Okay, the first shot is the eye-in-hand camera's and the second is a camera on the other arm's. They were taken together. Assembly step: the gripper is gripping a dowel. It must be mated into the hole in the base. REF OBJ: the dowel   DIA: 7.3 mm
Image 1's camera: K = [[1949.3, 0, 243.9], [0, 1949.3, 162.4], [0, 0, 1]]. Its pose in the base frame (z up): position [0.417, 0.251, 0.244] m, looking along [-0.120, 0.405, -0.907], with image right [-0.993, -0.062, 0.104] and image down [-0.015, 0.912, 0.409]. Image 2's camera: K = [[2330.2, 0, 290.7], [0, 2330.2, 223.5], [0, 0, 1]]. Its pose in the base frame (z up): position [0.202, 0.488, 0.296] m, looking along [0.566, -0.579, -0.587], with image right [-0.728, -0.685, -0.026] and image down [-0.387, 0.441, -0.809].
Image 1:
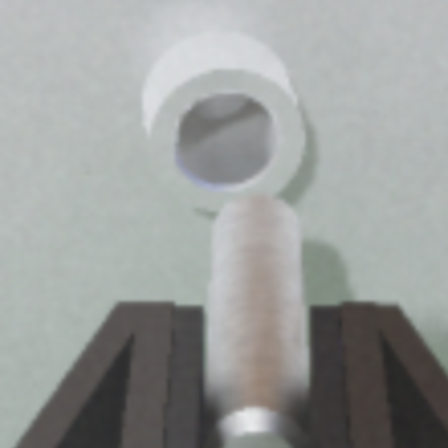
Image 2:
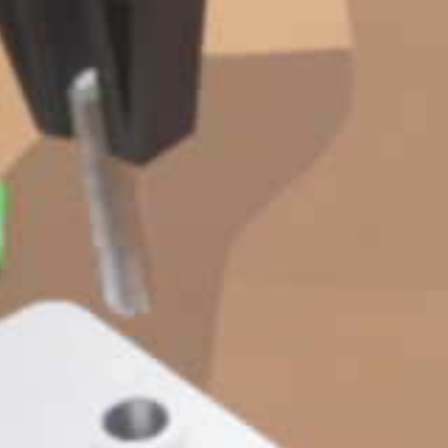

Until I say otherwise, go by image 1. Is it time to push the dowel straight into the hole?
No. Swing the dowel's back end 6.2° right, pivoting on its tip. Shift the dowel 0.10 cm away from the camera. Then slide it straight in.
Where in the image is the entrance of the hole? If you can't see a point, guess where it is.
[227, 141]
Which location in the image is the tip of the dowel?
[257, 227]
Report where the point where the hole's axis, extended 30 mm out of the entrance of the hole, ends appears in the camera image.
[263, 292]
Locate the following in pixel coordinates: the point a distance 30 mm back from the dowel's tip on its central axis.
[257, 420]
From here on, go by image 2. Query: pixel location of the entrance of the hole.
[135, 419]
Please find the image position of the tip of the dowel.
[134, 303]
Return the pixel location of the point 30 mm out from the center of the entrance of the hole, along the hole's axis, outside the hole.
[121, 251]
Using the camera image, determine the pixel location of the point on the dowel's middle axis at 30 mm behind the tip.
[100, 115]
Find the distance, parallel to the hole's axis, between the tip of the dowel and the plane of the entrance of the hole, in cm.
2.05 cm
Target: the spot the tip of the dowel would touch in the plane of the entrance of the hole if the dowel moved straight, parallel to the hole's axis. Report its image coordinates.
[143, 416]
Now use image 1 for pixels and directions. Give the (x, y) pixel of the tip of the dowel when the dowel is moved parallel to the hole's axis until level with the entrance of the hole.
[232, 130]
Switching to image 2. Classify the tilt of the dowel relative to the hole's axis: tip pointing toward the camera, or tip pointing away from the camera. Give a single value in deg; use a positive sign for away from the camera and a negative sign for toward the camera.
-4.3
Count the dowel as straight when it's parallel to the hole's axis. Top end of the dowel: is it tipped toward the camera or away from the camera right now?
away
